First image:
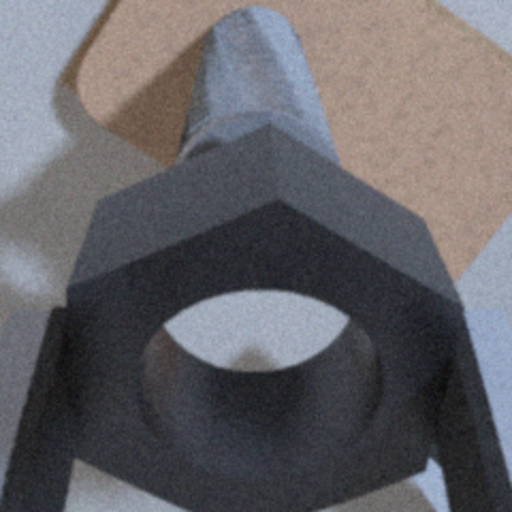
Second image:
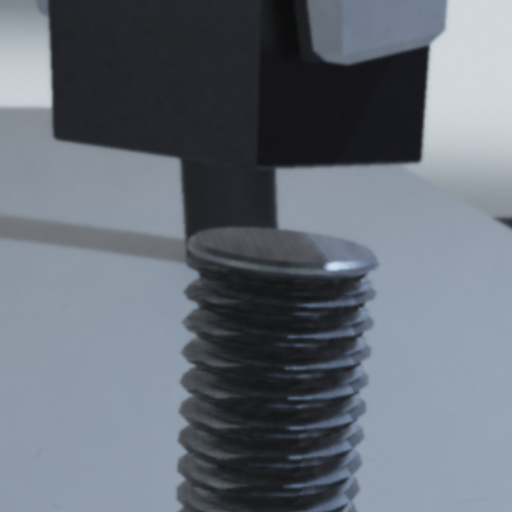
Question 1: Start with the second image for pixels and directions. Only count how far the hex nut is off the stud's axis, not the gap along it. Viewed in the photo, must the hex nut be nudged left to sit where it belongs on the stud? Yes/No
No

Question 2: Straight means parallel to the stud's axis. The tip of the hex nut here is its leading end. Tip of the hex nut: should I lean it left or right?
Left.

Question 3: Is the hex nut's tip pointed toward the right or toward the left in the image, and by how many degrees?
Toward the right, 2°

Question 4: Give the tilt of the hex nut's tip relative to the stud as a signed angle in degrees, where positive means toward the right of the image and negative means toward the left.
+2°

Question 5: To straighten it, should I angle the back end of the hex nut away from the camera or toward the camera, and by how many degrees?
Away from the camera, 2 degrees

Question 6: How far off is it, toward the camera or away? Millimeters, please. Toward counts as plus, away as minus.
+3.9 mm

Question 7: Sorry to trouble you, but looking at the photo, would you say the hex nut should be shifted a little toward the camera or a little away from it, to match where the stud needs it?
away
